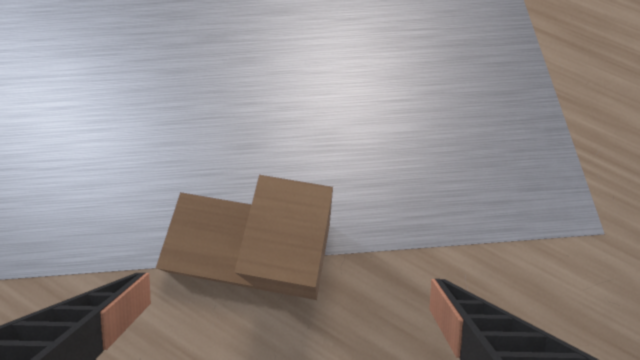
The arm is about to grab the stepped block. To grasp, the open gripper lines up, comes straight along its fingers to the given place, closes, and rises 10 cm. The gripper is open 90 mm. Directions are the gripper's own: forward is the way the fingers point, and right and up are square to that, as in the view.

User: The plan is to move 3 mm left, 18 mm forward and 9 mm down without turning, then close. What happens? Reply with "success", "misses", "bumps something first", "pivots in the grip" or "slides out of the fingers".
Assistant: misses
